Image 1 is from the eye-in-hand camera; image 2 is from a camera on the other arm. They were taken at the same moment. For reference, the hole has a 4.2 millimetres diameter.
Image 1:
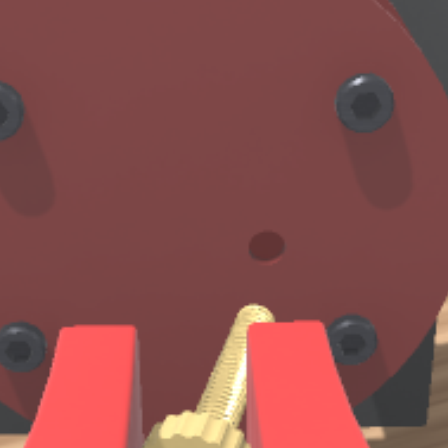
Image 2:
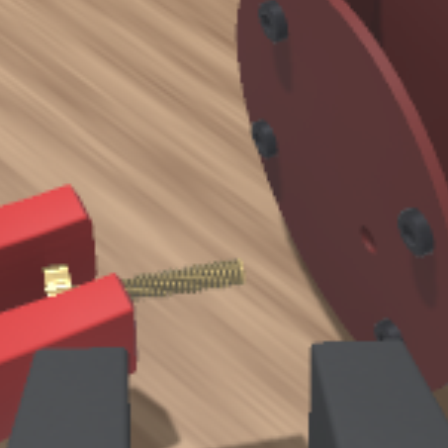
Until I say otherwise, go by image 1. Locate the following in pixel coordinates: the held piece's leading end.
[256, 321]
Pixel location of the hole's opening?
[267, 248]
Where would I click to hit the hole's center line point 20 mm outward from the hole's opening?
[280, 336]
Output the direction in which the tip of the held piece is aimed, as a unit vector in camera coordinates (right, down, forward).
[0.23, -0.50, 0.84]
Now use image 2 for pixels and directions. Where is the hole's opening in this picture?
[368, 239]
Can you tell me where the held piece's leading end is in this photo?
[242, 271]
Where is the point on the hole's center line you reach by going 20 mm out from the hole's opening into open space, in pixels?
[241, 291]
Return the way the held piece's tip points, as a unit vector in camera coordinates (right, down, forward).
[0.99, -0.14, 0.08]
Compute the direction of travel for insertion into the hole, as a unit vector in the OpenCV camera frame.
[0.92, -0.33, 0.23]
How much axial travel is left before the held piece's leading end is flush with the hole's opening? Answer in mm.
18.7 mm
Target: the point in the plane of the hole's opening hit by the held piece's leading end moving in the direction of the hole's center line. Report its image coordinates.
[360, 222]
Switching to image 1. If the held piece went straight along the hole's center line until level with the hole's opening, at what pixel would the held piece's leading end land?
[246, 240]
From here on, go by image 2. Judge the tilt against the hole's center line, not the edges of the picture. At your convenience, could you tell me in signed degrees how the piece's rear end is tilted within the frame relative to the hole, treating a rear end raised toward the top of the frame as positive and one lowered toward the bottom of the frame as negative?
+13°
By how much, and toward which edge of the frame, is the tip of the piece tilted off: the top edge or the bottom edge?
13° toward the bottom edge
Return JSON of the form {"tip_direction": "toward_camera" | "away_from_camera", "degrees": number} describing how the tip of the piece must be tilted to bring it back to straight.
{"tip_direction": "away_from_camera", "degrees": 7}
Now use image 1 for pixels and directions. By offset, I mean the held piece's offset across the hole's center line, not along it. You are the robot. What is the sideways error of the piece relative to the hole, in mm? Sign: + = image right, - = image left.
-2.2 mm
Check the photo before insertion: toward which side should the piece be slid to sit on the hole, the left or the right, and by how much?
The right, 2.2 mm
